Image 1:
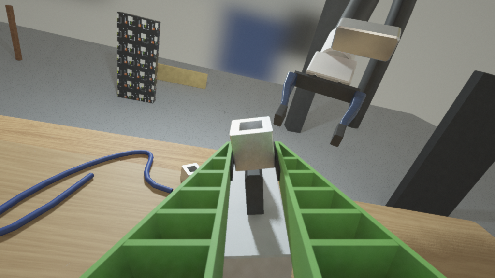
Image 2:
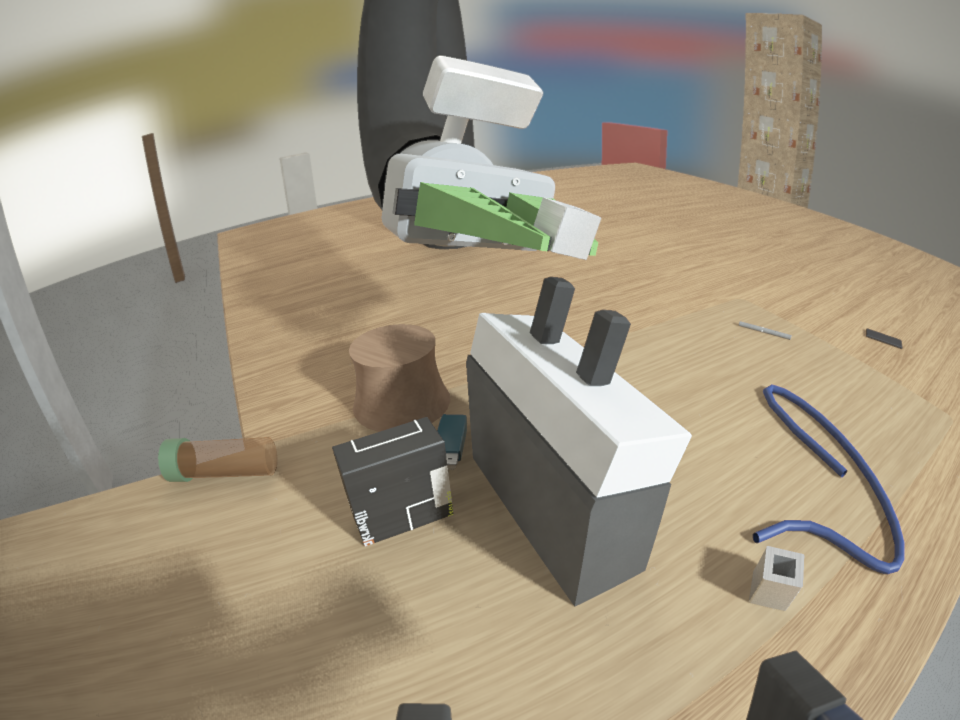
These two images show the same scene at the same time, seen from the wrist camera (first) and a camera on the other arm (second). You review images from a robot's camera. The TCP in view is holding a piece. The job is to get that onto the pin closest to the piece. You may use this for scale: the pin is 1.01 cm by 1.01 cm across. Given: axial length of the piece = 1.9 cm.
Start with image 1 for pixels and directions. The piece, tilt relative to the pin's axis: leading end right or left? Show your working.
Leading end at [254, 159]
10 mm back along its center line: [252, 142]
If it were straight, that would be at [254, 142]
The difference has a component of 1.4 px left
At about 2.02 px/mm, that's 1.4 / 2.02 = 0.7 mm
Its rear end leans asin(0.7 / 10) = 4° that way, so its leading end points right
So: right

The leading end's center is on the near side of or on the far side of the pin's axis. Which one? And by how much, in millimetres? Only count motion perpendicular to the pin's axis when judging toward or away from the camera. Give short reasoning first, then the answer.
Image 1: leading end at [254, 159], pin at [253, 171]
Image 2: leading end at [557, 249], pin at [560, 279]
Let g be the gap along the axis, d the offset away from image 1's camera, and s the offset to the right in image 1
s ≈ 1.0 mm
In image 1 it looks 6.0 mm out along the axis: 0.82 g + 0.57 d = 6.0
In image 2 it looks 12.3 mm out along the axis: 0.98 g - 0.17 d - 0.13 s = 12.3
Solving: g = 11.6 mm, d = -6.2 mm
So: near side, 6.2 mm
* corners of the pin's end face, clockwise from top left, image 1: [247, 168], [259, 168], [259, 174], [247, 175]
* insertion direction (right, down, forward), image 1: [0.05, 0.89, 0.45]
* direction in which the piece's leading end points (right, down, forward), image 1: [0.12, 0.90, 0.42]
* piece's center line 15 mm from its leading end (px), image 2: [568, 216]
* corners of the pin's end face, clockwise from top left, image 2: [550, 276], [562, 277], [570, 282], [558, 281]
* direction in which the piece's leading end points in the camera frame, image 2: [-0.28, 0.88, 0.39]
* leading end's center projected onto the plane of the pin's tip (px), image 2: [551, 274]
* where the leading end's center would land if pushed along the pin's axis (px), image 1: [255, 178]
